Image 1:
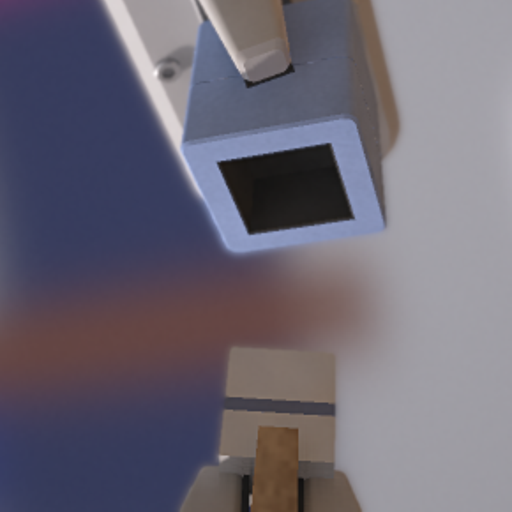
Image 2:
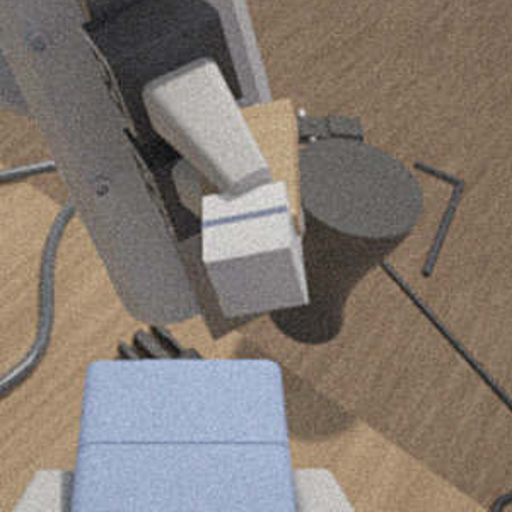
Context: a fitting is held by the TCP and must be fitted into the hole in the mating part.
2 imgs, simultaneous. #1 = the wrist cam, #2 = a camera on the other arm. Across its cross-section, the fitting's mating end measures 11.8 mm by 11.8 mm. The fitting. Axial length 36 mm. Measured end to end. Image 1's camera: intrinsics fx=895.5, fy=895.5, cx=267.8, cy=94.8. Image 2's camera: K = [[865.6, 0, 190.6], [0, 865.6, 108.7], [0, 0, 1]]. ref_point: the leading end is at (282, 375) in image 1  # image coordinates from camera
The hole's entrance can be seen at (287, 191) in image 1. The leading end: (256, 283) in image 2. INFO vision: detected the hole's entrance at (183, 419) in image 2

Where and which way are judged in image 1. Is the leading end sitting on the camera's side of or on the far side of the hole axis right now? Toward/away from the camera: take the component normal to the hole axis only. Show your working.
Image 1: leading end at (282, 375), hole at (287, 191)
Image 2: leading end at (256, 283), hole at (183, 419)
Let g be the gap along the axis, d the offset away from image 1's camera, and s the offset to the right in image 1
s ≈ -0.2 mm
In image 1 it looks 21.0 mm out along the axis: 0.74 g + 0.67 d = 21.0
In image 2 it looks 9.9 mm across the axis (right is positive): 0.96 d + 0.27 s = 9.9
Solving: g = 19.0 mm, d = 10.4 mm
Answer: far side
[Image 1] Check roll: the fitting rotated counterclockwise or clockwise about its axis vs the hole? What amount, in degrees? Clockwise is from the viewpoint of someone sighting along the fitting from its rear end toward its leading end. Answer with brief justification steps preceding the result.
Across its leading end, its midline runs from (233, 372) to (330, 378)
Matched to the hole, that would run from (235, 379) to (329, 371)
So it's rolled about 16° clockwise
Answer: clockwise, 16°
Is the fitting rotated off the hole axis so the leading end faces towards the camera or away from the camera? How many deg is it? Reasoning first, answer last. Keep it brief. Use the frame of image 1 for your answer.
If it were straight, the fitting would be seen about 59° from end-on
It's seen about 61° from end-on
Its rear end leans 61 - 59 = 2° away from the camera, so its leading end points towards the camera
Answer: towards, 2°
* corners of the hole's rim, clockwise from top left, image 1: (219, 163), (328, 144), (352, 218), (250, 233)
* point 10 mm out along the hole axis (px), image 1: (286, 256)
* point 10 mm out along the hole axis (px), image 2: (183, 351)
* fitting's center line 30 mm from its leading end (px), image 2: (247, 144)
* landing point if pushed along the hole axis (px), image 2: (268, 403)
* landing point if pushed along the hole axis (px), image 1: (285, 244)
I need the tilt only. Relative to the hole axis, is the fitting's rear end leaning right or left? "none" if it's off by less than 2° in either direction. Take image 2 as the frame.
none
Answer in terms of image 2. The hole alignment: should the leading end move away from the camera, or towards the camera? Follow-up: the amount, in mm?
away, 2.3 mm
